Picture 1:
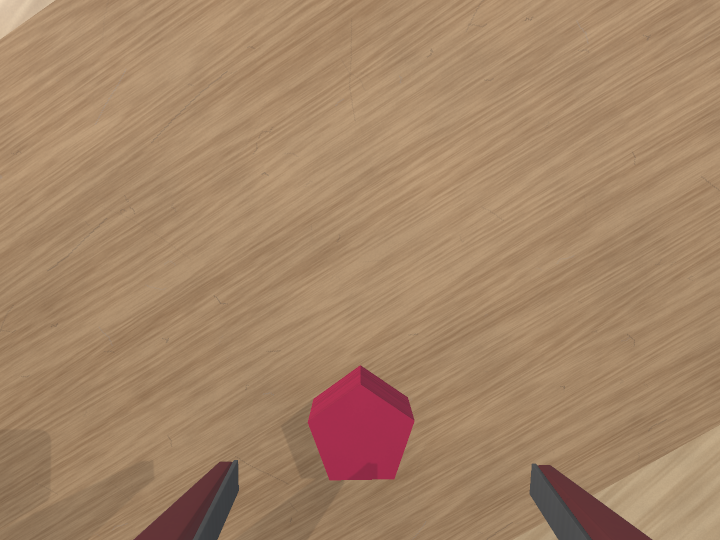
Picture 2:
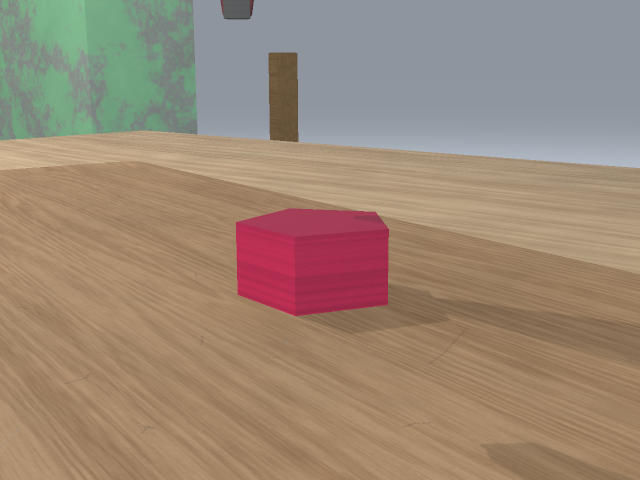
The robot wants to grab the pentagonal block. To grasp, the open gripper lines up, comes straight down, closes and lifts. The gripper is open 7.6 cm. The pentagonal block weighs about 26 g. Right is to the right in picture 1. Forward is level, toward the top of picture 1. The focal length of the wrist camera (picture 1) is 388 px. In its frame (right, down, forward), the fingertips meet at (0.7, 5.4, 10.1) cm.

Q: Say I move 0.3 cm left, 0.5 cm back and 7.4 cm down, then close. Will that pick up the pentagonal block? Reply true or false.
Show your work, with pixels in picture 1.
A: Open fingertips: (281, 378) and (449, 380)
Their height above the table: 0.7 cm
Way in: clear.
The fingers overlap it by 1.4 cm from their tips.
They meet a corner or a slope.
That's too steep for friction to hold.
Answer: false
